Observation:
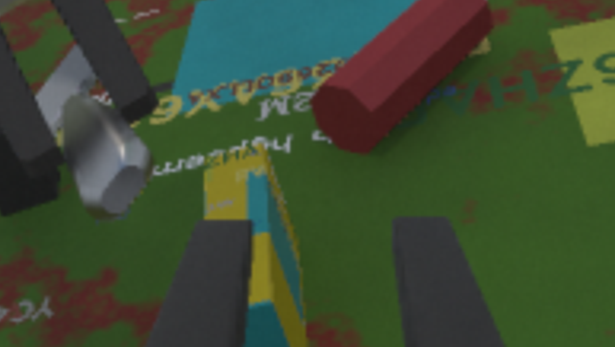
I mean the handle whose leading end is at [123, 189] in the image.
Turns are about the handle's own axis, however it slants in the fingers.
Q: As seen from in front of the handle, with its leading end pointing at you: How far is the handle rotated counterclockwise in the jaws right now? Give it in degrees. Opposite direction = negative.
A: 23
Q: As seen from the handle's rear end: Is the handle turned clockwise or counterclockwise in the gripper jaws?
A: Clockwise
